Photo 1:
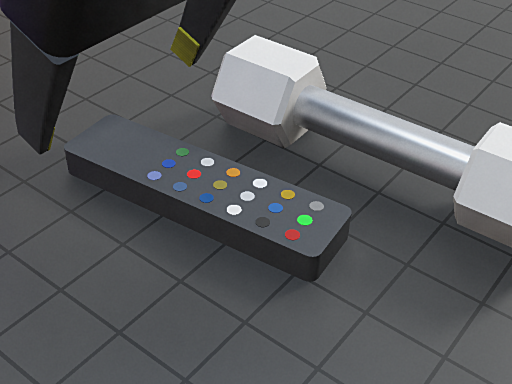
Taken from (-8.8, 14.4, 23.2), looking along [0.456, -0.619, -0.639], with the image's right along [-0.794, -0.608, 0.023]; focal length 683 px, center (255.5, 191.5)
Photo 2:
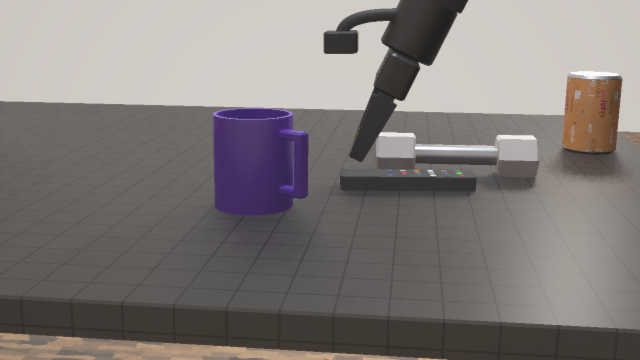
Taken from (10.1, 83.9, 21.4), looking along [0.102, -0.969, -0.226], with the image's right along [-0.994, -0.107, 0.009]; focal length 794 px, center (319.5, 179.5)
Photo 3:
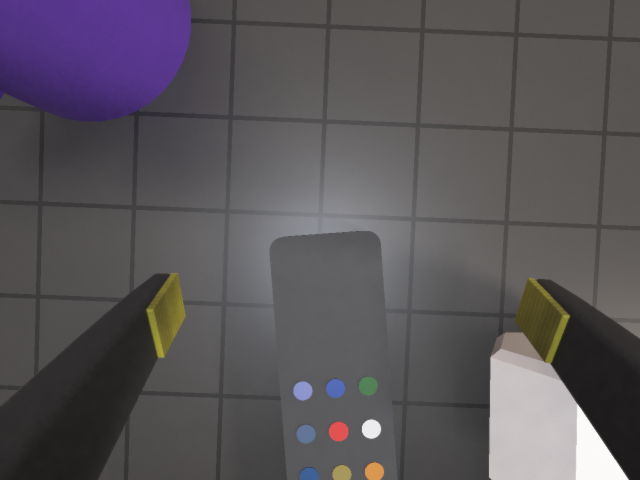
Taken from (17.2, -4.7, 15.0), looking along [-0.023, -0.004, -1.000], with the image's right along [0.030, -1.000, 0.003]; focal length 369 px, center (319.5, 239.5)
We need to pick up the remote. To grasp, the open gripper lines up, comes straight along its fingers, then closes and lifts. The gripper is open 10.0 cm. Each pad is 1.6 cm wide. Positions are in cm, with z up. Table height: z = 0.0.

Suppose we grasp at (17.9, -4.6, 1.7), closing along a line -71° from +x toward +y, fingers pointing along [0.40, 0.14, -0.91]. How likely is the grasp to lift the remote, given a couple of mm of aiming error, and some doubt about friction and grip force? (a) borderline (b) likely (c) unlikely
c
